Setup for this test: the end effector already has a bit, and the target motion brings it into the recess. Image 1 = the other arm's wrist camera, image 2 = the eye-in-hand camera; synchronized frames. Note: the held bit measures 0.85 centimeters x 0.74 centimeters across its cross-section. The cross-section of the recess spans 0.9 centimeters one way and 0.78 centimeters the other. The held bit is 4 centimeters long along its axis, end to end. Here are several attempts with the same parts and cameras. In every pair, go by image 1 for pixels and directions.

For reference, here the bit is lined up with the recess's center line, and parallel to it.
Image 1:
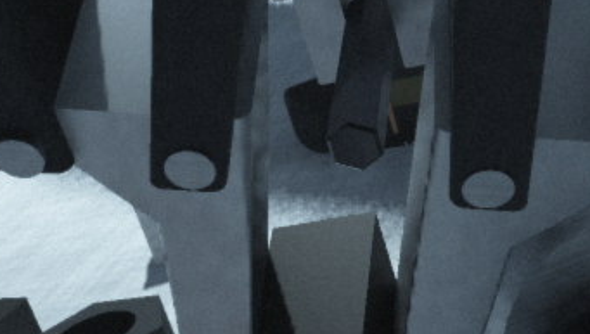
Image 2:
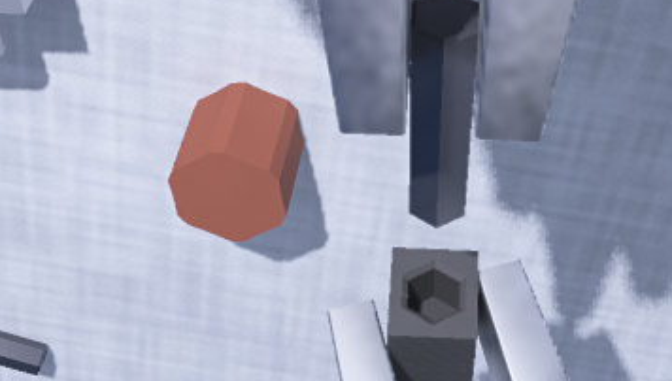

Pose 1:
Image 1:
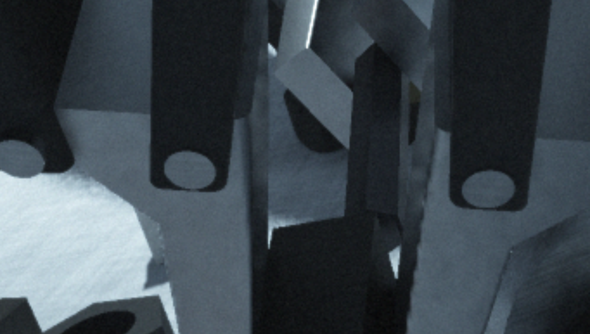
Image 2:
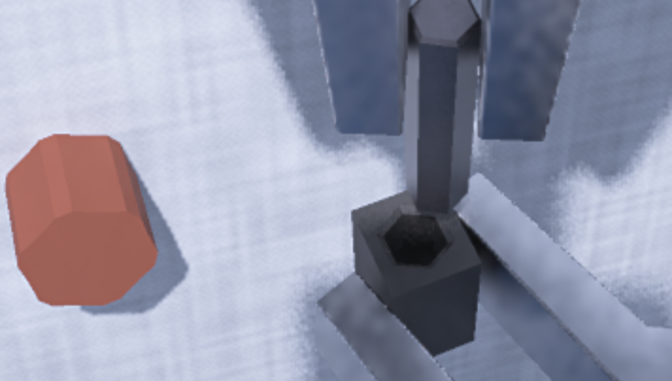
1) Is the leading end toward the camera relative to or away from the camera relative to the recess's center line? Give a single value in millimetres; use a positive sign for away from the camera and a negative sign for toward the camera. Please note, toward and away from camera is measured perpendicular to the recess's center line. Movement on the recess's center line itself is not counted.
0

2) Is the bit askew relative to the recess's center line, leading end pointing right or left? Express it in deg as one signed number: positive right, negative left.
2

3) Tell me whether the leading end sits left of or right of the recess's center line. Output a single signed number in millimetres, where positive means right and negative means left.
4

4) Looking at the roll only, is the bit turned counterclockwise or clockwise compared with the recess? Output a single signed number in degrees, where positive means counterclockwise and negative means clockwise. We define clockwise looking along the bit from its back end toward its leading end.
-3
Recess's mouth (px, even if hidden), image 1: [338, 264]
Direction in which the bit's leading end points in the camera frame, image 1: [-0.07, 0.74, -0.67]

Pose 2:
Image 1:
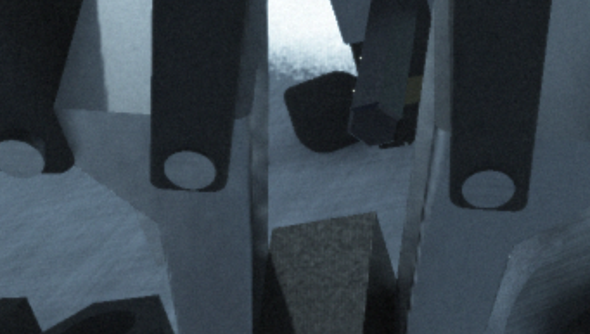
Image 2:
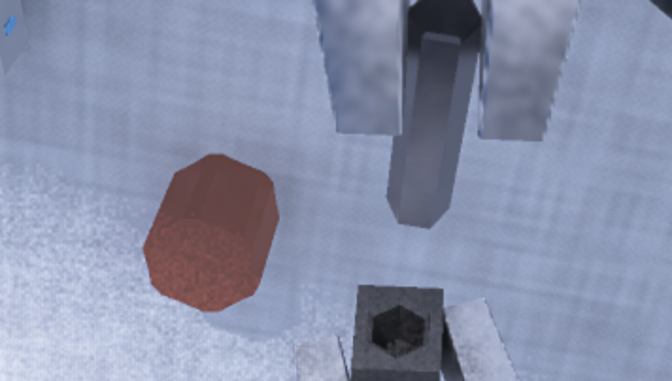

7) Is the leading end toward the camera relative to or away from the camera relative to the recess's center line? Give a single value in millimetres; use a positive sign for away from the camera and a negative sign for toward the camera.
-1

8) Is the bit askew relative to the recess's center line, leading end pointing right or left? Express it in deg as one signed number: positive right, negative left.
-2

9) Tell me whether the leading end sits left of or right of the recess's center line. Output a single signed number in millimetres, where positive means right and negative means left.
2

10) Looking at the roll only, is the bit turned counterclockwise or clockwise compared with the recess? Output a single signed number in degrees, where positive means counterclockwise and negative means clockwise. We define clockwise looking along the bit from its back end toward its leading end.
24
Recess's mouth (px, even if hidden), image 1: [338, 264]
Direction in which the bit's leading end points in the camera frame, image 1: [-0.15, 0.78, -0.61]
